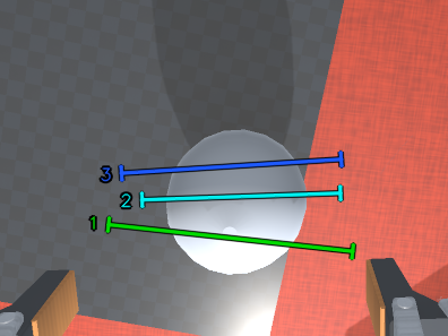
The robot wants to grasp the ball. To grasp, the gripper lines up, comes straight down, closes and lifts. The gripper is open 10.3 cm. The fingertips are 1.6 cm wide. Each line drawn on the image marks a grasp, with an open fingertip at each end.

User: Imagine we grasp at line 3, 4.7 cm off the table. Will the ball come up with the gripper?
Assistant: No
